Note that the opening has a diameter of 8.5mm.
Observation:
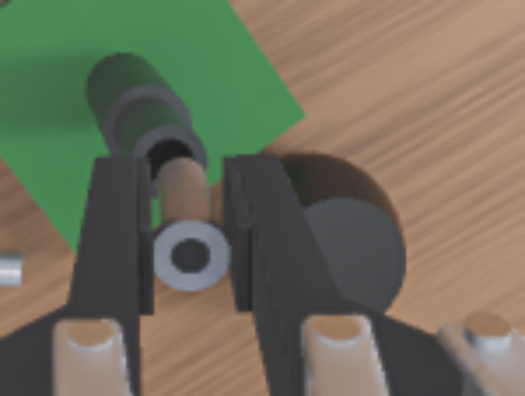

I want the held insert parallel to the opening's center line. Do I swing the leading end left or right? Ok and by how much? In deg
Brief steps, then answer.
Leading end at (181, 180)
20 mm back along its center line: (189, 243)
If it were straight, that would be at (207, 221)
The difference has a component of 17.6 px left
At about 6.81 px/mm, that's 17.6 / 6.81 = 2.6 mm
Its back end leans asin(2.6 / 20) = 7° that way, so its leading end points right
So: left, 7°

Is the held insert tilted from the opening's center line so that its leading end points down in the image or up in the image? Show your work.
Leading end at (181, 180)
20 mm back along its center line: (189, 243)
If it were straight, that would be at (207, 221)
The difference has a component of 21.5 px down in the image
At about 6.68 px/mm, that's 21.5 / 6.68 = 3.2 mm
Its back end leans asin(3.2 / 20) = 9° that way, so its leading end points up in the image
So: up

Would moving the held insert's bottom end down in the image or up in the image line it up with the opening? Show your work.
Leading end at (181, 180), opening at (169, 163)
Gap along the axis ≈ 3.8 mm
Pushed straight in, it lands at (177, 174)
Its miss has a component of 11.4 px down in the image
Scale that way ≈ 5.8 px/mm
Offset = 11.4 / 5.8 = 2.0 mm
So: up
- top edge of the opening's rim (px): (169, 138)
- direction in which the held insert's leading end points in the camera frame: [0.00, -0.29, 0.96]
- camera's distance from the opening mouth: 16.8 cm
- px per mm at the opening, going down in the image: 5.8
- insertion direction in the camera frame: [-0.13, -0.13, 0.98]
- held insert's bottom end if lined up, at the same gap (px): (173, 169)
